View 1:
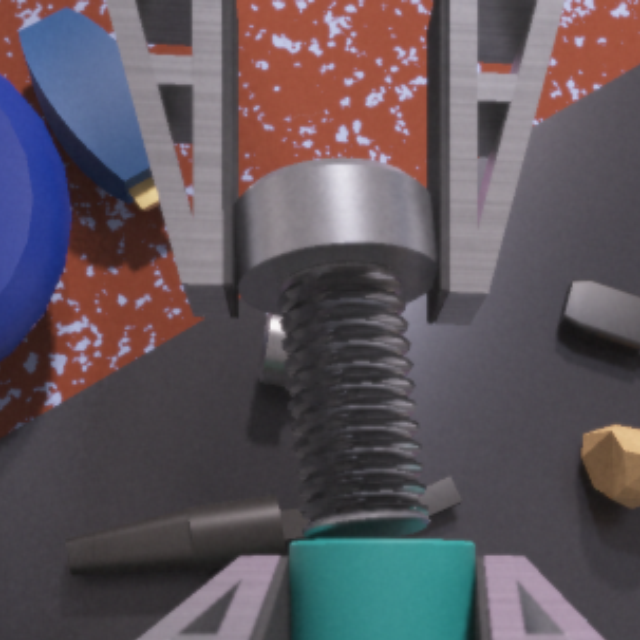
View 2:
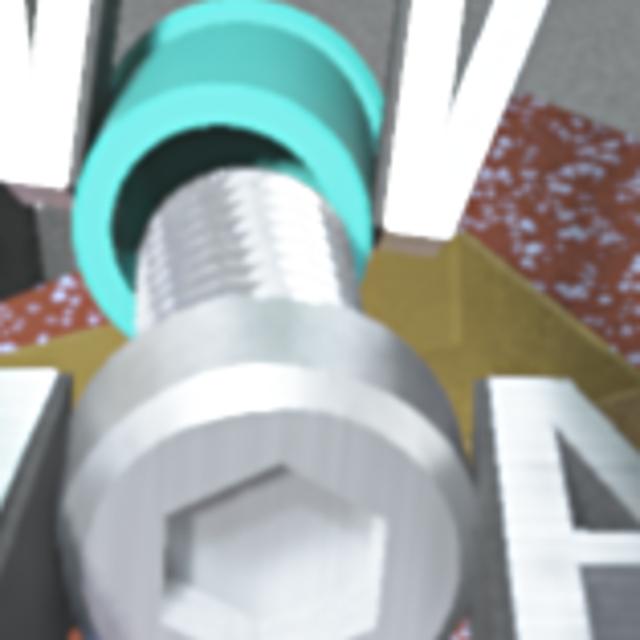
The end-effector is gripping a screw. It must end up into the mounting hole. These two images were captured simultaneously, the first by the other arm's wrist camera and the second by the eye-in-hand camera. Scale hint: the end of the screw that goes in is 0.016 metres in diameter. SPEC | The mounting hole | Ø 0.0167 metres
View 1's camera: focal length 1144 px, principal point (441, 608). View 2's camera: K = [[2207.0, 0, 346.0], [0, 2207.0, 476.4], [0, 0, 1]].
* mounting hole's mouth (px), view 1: (382, 542)
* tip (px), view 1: (366, 532)
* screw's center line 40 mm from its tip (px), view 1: (332, 213)
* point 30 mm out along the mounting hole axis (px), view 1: (382, 289)
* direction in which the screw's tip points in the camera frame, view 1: [0.11, 0.99, -0.09]
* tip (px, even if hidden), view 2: (245, 263)
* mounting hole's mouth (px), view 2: (221, 233)
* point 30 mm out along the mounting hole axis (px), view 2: (185, 378)
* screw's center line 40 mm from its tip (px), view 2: (270, 555)
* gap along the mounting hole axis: 1 mm
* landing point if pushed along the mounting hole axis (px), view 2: (246, 258)
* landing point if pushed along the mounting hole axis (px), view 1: (366, 542)

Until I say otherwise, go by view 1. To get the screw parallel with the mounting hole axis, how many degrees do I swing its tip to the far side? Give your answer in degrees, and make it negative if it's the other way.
+7

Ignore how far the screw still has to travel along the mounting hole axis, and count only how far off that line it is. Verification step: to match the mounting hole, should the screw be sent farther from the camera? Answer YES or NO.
NO

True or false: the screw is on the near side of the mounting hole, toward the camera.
False

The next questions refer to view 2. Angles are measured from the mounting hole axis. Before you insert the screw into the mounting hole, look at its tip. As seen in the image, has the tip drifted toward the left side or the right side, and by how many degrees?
The left side, 7 degrees

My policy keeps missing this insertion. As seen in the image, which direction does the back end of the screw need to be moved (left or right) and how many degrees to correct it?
Left, 7 degrees
